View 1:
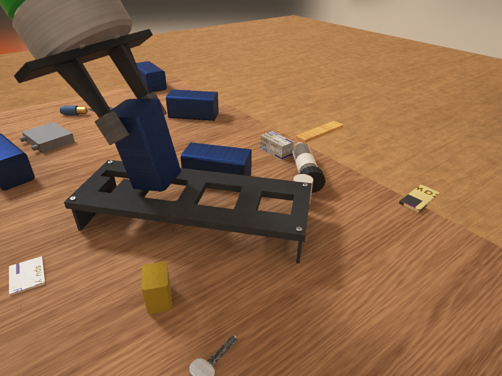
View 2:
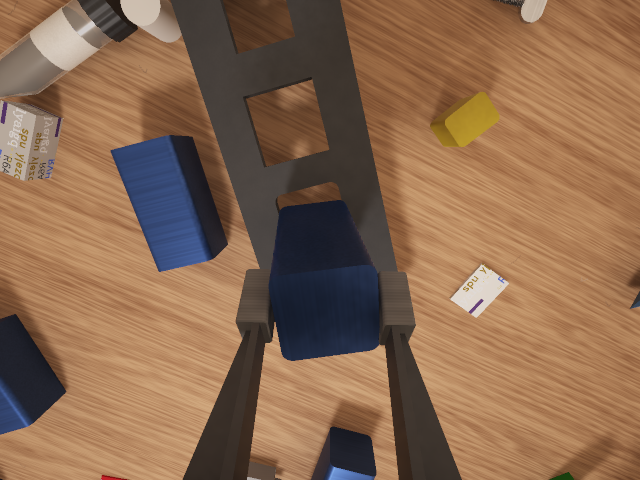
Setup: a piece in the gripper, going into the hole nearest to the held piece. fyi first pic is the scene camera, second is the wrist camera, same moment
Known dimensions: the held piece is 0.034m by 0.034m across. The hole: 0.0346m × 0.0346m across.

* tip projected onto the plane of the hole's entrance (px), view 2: (316, 230)
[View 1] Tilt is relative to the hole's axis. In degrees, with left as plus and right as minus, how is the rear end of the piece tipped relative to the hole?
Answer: +9.1°
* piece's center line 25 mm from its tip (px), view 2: (318, 255)
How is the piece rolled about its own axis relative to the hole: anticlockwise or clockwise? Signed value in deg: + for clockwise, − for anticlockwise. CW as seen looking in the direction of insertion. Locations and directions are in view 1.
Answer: 8.5
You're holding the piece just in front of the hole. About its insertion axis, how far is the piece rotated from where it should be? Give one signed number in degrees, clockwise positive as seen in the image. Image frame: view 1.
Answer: +8.5°
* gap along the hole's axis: 8.9 mm
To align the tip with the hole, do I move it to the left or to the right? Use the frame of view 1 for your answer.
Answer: right
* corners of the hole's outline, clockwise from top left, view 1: (154, 176), (189, 180), (176, 201), (138, 196)
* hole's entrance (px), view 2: (313, 219)
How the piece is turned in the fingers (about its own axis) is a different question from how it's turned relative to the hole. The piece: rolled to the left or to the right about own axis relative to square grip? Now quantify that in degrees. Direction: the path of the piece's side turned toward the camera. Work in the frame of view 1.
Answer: 6.5 degrees right
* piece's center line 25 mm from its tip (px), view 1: (148, 155)
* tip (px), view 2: (315, 234)
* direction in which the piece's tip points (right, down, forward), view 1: [0.15, 0.81, 0.57]
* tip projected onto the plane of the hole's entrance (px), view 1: (158, 187)
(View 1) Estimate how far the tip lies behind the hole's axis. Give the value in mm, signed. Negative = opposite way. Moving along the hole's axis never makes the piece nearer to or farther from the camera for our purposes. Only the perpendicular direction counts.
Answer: 2.6
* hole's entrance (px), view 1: (165, 188)
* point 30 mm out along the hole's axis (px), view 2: (310, 234)
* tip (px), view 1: (157, 179)
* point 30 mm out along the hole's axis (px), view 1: (161, 159)
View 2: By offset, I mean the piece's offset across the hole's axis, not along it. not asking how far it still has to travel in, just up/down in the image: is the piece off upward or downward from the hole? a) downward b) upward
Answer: a
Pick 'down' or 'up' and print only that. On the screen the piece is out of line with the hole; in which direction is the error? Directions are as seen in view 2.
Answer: down
